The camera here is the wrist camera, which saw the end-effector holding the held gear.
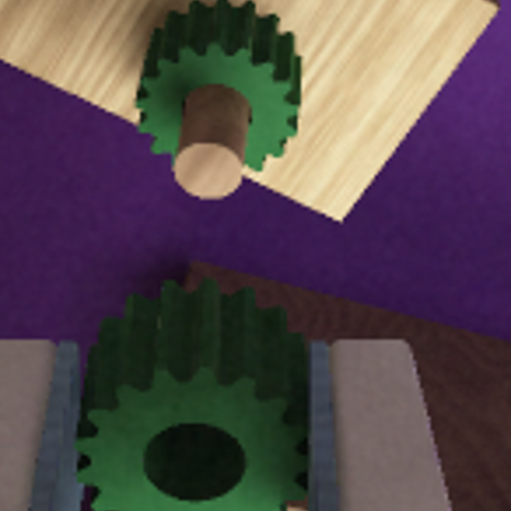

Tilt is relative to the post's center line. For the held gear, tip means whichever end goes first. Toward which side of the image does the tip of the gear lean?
Left

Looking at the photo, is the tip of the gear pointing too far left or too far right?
It's pointing too far left.

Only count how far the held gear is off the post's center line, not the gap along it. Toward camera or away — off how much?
8.5 mm toward the camera.

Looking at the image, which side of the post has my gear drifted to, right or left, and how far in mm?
Right, 2.3 mm

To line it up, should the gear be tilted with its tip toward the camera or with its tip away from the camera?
Tilt it 3.2° with its tip toward the camera.

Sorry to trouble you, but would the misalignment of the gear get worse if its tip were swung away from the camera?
Yes

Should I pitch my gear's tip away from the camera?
No.
